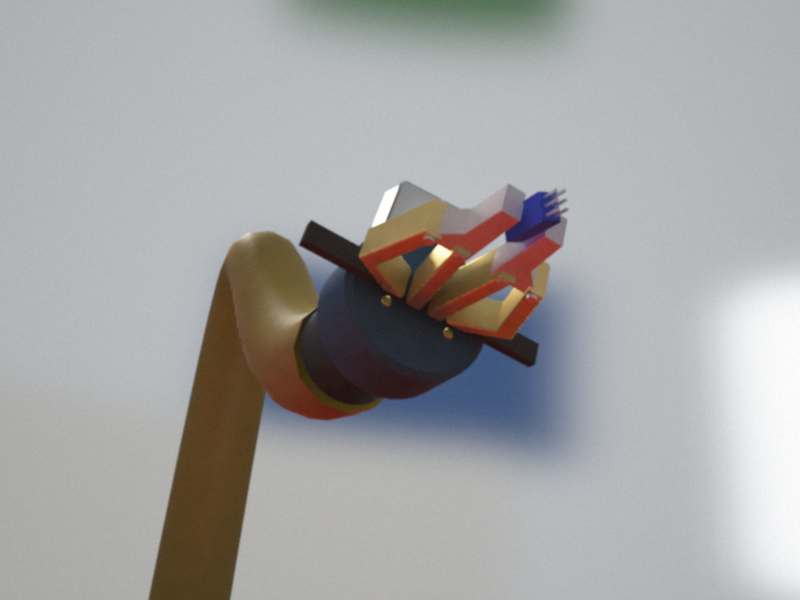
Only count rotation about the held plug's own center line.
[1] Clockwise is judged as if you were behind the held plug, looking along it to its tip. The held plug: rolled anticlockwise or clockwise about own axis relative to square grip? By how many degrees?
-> Clockwise, 27°
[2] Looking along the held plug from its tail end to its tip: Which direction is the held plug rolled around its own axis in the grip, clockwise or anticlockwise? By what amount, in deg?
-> Clockwise, 27°
